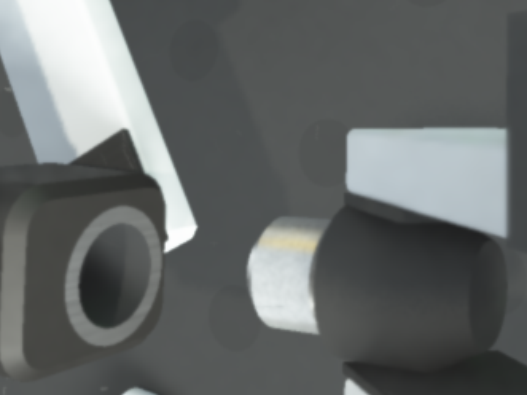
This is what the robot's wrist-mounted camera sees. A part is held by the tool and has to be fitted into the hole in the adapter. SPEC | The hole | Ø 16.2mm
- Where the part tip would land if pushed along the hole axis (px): (140, 247)
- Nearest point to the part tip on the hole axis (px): (246, 301)
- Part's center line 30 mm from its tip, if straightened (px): (459, 303)

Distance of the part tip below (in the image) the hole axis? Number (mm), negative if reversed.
-5
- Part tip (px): (268, 269)
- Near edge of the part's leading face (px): (247, 265)
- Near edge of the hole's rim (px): (80, 269)
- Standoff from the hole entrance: 25 mm
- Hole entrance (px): (116, 275)
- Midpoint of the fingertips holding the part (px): (422, 278)
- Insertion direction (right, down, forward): [-0.86, -0.04, 0.50]
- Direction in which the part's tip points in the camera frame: [-0.87, 0.00, 0.50]

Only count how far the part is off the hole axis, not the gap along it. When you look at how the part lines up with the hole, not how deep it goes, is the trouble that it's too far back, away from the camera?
Yes

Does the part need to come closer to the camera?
Yes.

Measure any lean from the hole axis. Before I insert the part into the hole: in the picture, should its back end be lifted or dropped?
Dropped

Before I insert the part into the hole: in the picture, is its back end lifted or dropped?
Lifted
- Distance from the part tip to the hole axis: 6 mm
